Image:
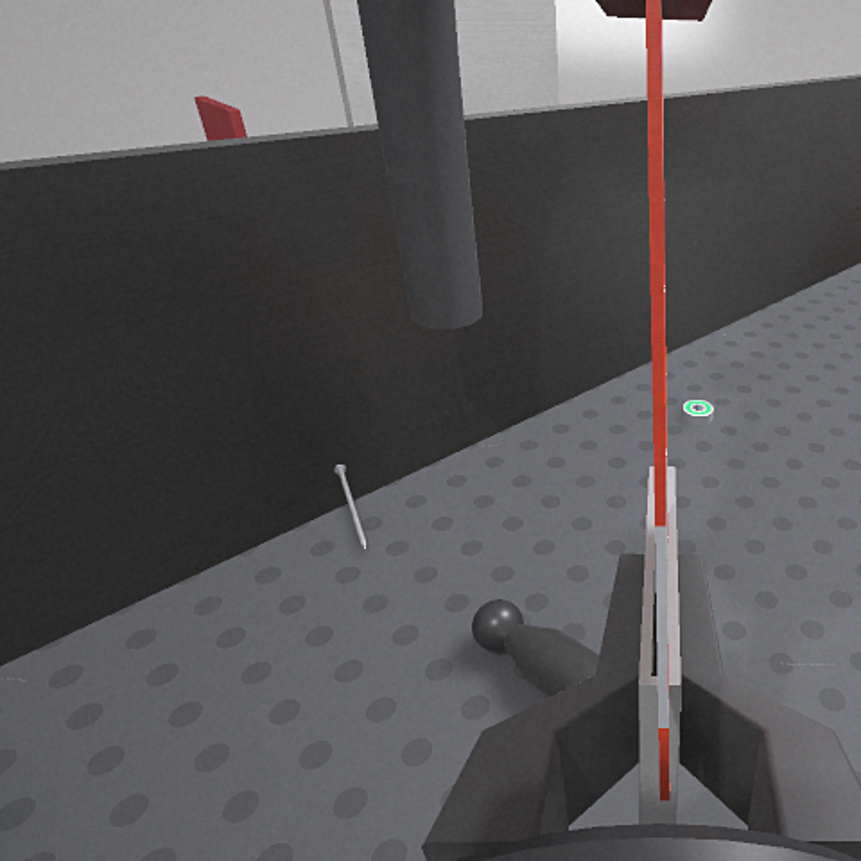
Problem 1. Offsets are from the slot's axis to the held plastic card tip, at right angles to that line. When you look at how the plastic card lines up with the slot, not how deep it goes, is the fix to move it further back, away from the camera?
Yes
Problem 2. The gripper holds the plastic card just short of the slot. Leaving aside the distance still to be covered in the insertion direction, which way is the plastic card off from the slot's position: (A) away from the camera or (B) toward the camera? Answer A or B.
B
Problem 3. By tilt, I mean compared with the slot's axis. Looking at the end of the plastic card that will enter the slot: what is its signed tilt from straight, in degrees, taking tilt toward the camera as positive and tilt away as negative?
3°
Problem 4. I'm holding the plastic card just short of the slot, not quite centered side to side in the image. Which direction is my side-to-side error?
Rightward.
